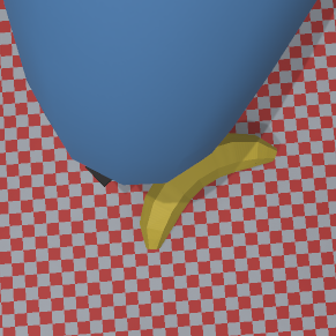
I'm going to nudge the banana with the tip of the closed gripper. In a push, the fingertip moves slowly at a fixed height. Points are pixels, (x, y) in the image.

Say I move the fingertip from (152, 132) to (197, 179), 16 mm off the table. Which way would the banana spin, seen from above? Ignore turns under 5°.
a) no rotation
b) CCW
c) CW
a
